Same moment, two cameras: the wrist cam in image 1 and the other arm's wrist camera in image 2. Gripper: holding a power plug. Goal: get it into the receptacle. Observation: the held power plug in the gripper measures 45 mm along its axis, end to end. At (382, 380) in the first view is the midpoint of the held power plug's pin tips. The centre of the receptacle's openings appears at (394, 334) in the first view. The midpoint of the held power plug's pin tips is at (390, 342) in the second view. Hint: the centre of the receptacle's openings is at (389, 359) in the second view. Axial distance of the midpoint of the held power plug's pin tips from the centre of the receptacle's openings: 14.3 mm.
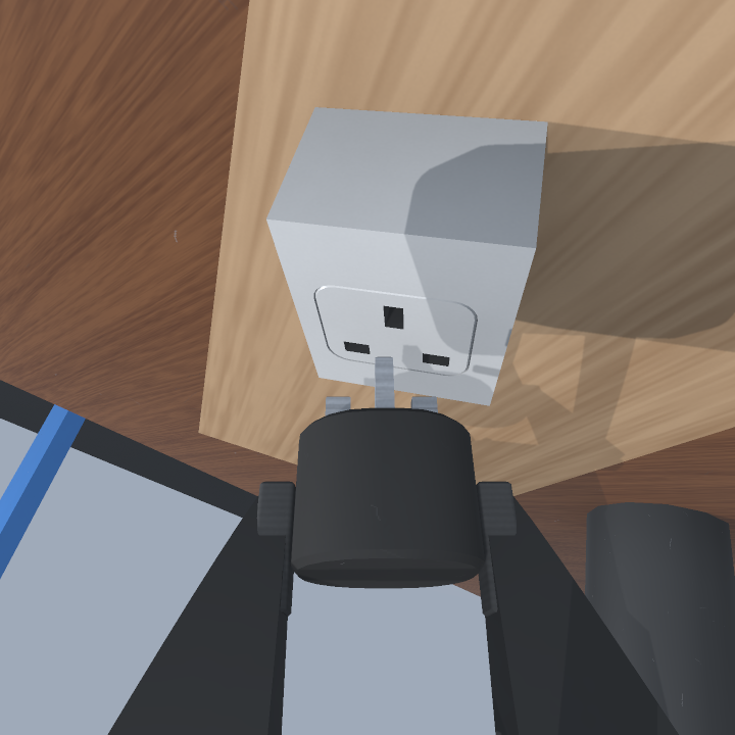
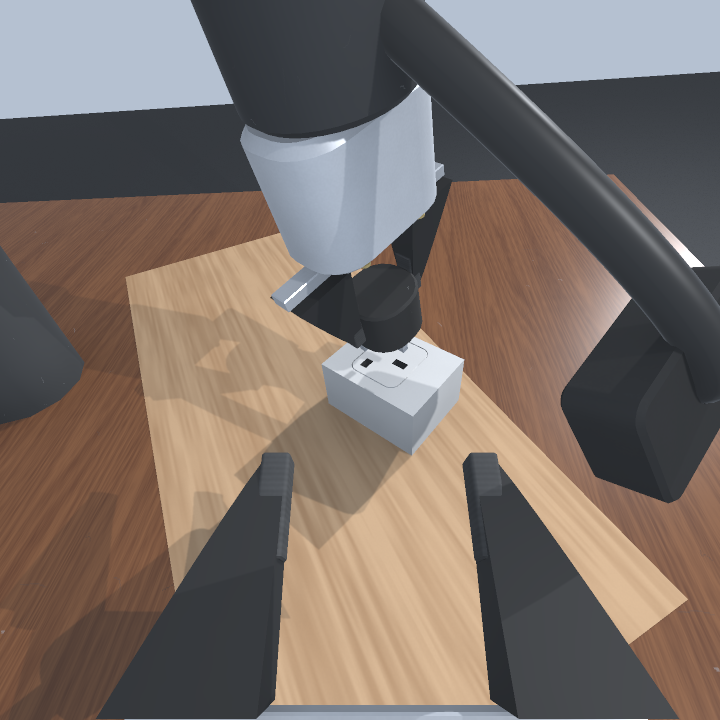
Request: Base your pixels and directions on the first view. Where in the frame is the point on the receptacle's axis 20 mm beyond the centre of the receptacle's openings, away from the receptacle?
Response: (378, 403)

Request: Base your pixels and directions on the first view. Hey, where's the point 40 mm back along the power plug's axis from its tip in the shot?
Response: (386, 551)

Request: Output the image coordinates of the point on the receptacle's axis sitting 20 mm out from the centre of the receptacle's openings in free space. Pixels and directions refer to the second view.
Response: (389, 334)

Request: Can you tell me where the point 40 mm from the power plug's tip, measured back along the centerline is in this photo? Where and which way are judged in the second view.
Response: (379, 295)

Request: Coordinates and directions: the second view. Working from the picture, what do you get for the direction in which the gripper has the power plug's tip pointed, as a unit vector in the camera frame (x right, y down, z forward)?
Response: [0.20, 0.56, 0.80]

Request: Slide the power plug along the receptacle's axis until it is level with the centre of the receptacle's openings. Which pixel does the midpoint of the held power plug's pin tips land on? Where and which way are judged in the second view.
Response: (391, 359)

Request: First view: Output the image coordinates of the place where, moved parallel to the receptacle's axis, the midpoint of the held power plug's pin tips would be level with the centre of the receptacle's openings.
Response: (393, 332)

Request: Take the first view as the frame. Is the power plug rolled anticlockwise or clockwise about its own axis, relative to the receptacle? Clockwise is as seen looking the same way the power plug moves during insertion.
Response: clockwise

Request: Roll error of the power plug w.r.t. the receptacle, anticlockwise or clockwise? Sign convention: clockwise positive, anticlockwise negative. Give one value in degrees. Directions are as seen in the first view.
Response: +5

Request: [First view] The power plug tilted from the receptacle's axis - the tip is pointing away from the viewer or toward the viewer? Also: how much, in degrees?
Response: away, 3 degrees

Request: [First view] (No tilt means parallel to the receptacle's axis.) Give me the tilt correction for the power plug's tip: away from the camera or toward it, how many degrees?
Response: Toward the camera, 3°

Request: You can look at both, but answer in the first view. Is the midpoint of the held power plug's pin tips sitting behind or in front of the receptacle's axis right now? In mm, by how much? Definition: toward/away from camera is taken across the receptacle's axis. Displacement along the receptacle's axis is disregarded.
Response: in front, 1 mm

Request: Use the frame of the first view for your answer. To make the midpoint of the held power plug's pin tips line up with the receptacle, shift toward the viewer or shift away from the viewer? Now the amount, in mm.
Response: away, 1 mm

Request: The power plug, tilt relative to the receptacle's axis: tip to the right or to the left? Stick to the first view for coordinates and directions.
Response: left

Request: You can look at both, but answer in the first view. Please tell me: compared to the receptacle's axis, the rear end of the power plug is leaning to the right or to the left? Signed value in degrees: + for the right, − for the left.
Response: +13

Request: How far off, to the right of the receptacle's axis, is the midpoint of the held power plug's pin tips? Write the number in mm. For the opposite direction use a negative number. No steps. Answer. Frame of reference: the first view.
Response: 0
